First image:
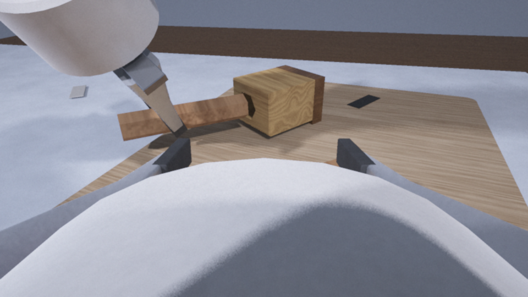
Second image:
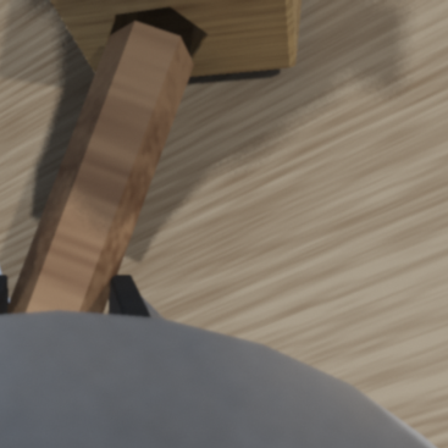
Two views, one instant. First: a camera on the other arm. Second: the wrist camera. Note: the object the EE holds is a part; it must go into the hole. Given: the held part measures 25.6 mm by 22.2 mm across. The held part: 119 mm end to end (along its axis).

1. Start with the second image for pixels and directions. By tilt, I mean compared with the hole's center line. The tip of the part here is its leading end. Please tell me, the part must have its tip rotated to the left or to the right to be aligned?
To the left.
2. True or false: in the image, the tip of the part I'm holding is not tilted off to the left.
True
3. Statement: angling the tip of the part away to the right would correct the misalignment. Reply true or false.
false
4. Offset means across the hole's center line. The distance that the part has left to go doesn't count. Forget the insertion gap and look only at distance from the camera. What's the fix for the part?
Move it away from the camera.
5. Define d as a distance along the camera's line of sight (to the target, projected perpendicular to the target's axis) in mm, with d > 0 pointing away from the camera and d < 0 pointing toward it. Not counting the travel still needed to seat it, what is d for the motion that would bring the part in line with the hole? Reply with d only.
1
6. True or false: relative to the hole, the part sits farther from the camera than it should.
False
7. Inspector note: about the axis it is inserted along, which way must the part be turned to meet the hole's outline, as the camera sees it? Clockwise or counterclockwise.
counterclockwise
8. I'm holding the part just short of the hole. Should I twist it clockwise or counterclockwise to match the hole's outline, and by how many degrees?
Counterclockwise, 24 degrees.
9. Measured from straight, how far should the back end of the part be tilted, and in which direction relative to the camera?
3°, toward the camera
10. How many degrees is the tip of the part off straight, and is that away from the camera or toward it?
3°, toward the camera
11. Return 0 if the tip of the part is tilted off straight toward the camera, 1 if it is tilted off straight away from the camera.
0
